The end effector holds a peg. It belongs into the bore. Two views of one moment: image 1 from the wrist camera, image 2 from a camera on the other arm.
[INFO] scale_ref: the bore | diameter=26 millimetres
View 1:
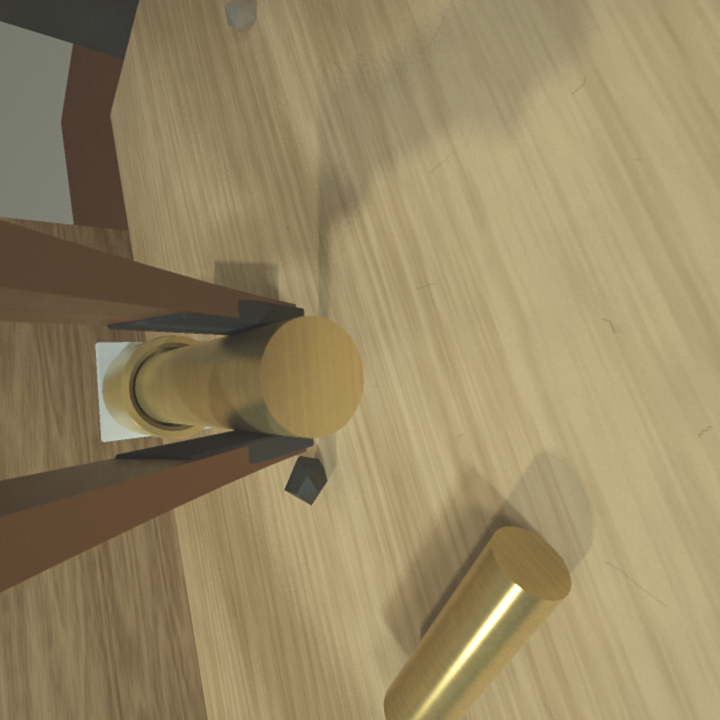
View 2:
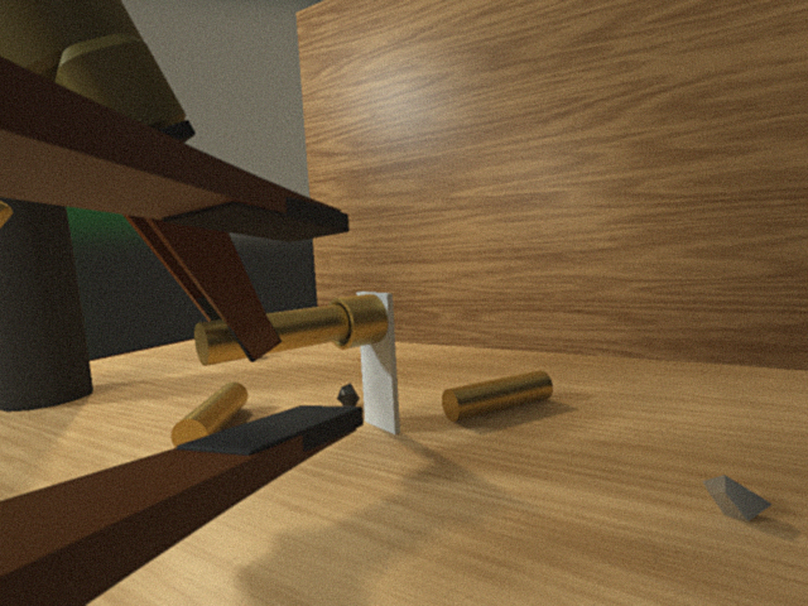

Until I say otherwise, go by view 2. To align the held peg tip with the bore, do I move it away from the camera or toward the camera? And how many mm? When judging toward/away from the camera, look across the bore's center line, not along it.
away, 0.2 mm
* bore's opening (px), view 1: (176, 386)
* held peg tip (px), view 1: (173, 386)
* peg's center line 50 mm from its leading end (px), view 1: (238, 382)
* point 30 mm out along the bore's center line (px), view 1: (211, 383)
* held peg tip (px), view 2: (338, 322)
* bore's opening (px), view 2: (339, 324)
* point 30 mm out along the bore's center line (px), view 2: (296, 331)
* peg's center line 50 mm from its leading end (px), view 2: (264, 334)
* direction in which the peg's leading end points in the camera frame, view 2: [0.77, -0.11, 0.63]
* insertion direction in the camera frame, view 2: [0.76, -0.11, 0.63]
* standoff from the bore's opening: 0.2 mm
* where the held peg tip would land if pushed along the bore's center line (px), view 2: (338, 322)
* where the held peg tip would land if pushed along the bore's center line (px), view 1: (173, 386)
